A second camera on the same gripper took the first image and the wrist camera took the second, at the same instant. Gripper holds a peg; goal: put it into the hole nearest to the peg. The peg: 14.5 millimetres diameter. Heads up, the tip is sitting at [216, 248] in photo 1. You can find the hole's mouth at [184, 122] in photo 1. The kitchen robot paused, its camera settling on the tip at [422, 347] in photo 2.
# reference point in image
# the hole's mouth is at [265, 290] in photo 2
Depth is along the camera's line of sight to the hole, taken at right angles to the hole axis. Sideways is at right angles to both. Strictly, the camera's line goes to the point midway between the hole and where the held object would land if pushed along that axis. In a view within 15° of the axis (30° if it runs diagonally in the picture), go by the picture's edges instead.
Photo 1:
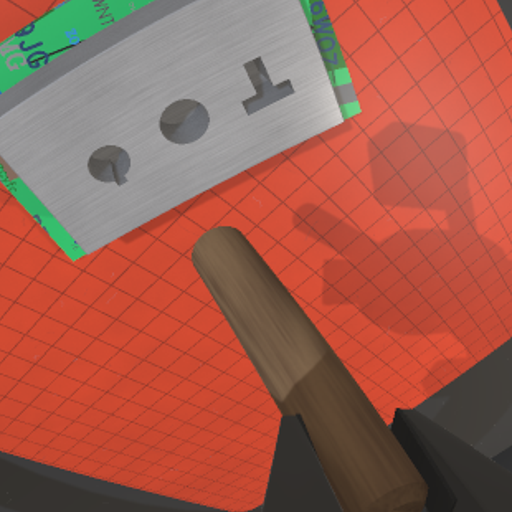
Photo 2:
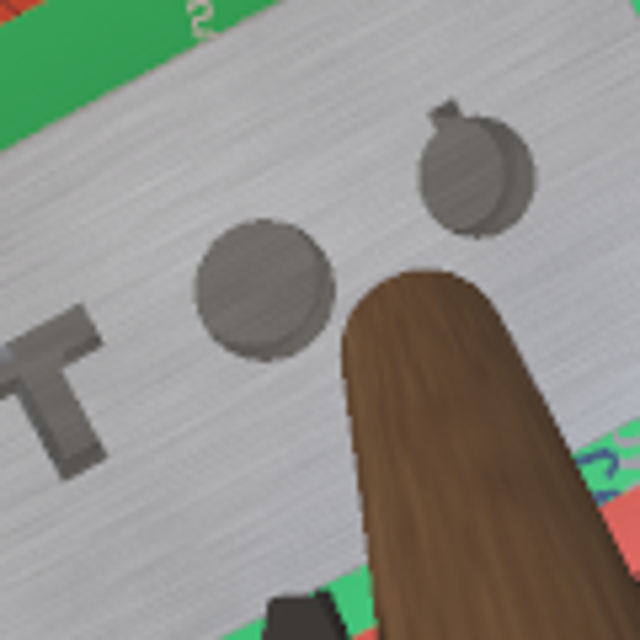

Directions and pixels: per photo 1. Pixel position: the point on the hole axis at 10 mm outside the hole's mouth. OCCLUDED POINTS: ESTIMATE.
[191, 134]
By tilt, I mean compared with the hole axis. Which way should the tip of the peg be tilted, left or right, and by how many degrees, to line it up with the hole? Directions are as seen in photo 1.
Right, 8 degrees
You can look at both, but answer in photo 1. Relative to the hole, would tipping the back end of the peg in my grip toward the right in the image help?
No
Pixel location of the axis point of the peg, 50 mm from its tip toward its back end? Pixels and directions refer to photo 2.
[488, 557]
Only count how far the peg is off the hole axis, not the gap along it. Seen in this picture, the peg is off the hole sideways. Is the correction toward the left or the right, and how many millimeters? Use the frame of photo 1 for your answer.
Toward the right, 7.1 mm
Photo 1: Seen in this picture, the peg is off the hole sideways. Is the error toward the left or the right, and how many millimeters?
Toward the left, 7.1 mm
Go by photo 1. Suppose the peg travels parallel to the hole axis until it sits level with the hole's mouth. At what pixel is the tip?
[164, 127]
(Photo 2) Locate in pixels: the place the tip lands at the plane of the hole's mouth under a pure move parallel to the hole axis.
[322, 279]
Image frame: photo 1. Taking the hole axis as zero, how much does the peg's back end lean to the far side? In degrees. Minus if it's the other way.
-5
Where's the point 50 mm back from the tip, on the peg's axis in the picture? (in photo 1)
[310, 385]
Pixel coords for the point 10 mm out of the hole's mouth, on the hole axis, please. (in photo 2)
[273, 298]
